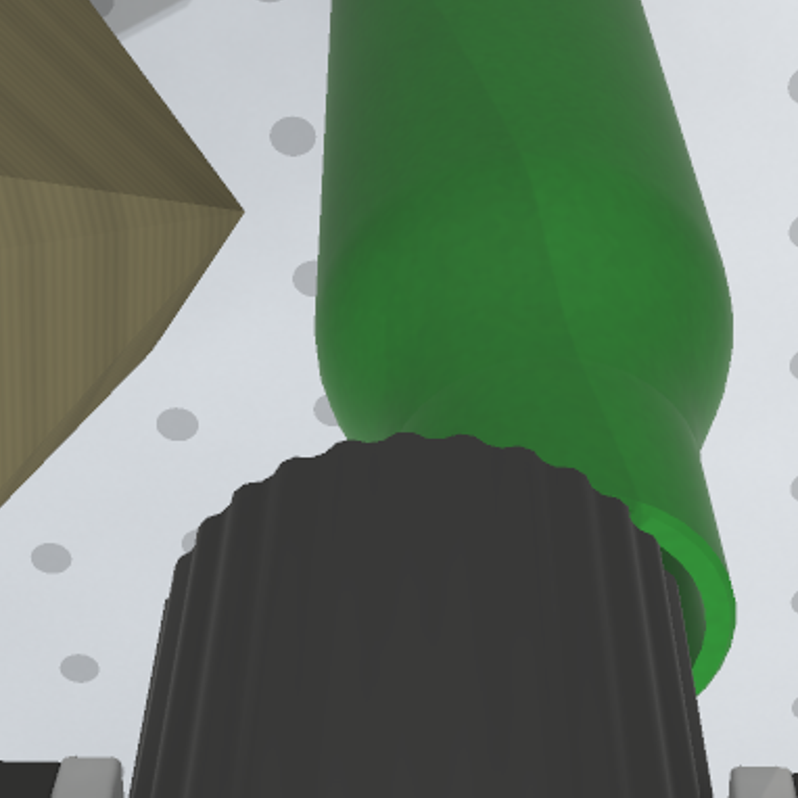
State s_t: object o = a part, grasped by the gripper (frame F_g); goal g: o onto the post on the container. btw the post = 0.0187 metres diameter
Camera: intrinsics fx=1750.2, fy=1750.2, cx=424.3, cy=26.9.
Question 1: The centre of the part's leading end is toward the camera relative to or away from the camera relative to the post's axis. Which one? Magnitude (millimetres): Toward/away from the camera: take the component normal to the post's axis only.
10 mm toward
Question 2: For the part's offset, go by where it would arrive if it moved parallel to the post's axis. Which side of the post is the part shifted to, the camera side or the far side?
The camera side, 10 mm.
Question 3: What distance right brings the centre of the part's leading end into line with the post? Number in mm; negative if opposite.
+7
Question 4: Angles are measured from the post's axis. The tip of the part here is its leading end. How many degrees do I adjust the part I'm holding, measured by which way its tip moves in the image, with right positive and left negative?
-1.8°
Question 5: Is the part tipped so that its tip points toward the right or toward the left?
Its tip points toward the right.
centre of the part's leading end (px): (423, 637)
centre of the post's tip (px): (561, 632)
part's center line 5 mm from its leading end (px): (422, 725)
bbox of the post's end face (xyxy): [385, 496, 737, 757]
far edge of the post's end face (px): (568, 756)
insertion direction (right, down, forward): [-0.03, -0.45, 0.89]
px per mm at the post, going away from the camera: 13.9
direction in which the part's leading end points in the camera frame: [0.01, -0.45, 0.89]
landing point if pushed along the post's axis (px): (418, 496)
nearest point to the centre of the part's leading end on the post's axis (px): (579, 779)
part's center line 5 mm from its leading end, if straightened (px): (426, 725)
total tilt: 1.8°
